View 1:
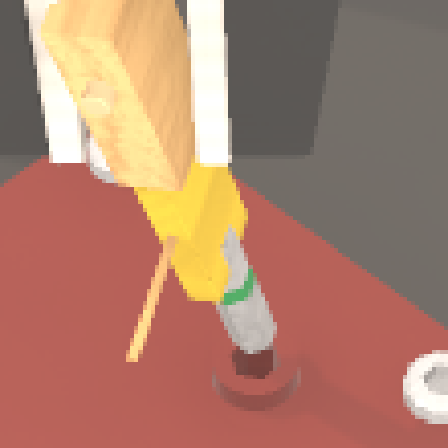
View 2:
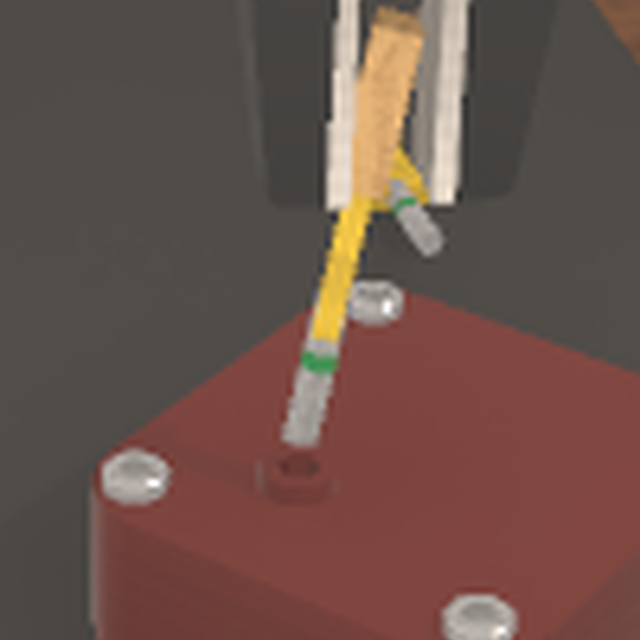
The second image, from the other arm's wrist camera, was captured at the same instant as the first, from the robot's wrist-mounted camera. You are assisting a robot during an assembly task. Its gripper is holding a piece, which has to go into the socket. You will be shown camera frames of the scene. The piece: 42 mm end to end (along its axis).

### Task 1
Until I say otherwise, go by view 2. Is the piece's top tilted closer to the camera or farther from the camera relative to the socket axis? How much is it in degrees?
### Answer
Farther, 10°

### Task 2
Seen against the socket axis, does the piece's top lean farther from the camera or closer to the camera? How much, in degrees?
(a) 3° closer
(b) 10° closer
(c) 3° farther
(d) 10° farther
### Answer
d

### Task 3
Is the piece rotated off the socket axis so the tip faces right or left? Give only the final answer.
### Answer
Left

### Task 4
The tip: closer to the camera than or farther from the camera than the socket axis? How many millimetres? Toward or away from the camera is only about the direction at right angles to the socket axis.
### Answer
0.0 mm

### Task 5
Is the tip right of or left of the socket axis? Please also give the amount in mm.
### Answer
0.0 mm
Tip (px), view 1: [255, 335]
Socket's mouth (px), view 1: [255, 359]
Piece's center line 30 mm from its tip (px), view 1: [149, 106]
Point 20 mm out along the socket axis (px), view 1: [251, 189]
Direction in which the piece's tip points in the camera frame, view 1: [0.21, 0.37, 0.90]
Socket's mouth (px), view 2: [299, 465]
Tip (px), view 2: [299, 439]
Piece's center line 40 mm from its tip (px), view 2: [396, 40]
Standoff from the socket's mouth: 3.1 mm
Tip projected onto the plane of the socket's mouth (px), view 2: [298, 466]
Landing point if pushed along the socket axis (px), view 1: [255, 358]
